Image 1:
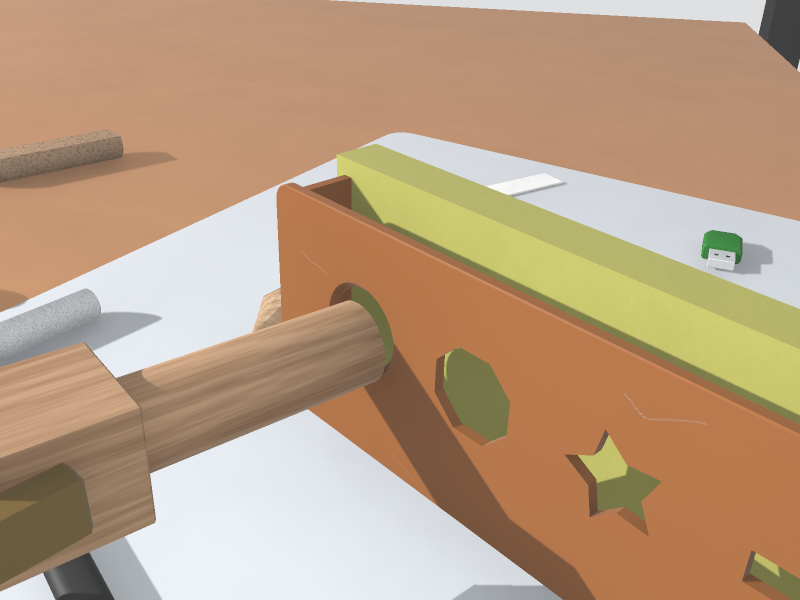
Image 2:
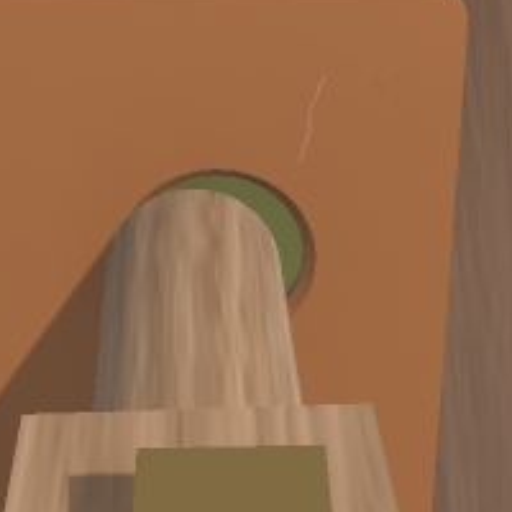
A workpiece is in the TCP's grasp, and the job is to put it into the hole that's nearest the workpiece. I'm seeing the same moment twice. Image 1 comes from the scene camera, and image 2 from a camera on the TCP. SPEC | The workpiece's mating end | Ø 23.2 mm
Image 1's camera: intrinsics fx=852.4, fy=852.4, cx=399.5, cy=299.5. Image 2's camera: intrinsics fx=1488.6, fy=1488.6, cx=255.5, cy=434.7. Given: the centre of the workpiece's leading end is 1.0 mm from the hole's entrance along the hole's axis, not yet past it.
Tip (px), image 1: (359, 341)
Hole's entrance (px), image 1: (360, 329)
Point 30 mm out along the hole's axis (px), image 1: (268, 369)
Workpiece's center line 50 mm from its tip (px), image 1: (189, 404)
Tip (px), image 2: (194, 271)
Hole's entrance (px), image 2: (216, 261)
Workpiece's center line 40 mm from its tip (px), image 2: (198, 414)
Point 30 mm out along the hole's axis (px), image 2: (220, 378)
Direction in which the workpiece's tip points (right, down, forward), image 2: [-0.05, -0.50, 0.87]
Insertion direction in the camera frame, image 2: [-0.04, -0.56, 0.83]
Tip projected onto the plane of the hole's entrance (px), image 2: (194, 267)
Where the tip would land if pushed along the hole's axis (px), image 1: (362, 340)
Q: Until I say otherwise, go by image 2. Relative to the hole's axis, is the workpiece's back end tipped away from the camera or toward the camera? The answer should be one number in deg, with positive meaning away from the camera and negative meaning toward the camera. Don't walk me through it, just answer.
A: -4
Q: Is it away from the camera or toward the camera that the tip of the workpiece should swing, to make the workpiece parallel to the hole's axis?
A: Toward
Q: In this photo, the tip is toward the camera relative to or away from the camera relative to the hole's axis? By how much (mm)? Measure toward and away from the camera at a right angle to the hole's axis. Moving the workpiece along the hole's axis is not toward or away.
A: Away, 0.8 mm
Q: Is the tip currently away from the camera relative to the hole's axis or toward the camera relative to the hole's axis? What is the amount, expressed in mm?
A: Away, 0.8 mm
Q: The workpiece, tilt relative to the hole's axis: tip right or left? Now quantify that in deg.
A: Left, 1°
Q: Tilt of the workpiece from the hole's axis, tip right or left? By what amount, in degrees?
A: Left, 1°
